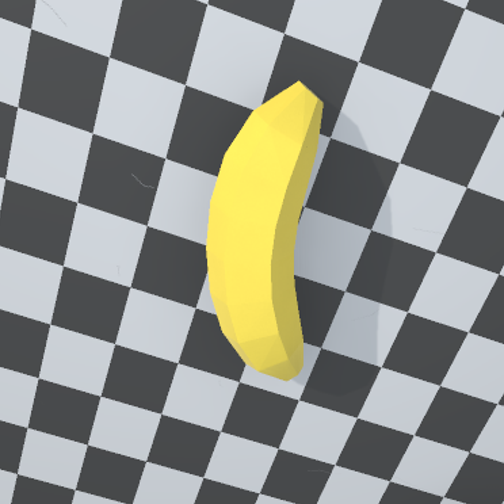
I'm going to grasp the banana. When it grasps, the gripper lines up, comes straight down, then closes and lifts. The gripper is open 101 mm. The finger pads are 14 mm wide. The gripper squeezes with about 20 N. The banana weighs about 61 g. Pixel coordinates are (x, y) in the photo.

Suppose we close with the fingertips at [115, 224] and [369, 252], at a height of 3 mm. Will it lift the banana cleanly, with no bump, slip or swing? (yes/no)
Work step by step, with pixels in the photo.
Way in: clear.
The fingers overlap it by 26 mm from their tips.
Width at the pads: 33 mm
Once gripped, the pads press on it head-on.
Weight: about 61 g
Center of mass: [261, 250], 4 mm horizontally from the middle of where it's gripped
The pads can hold that.
Answer: yes
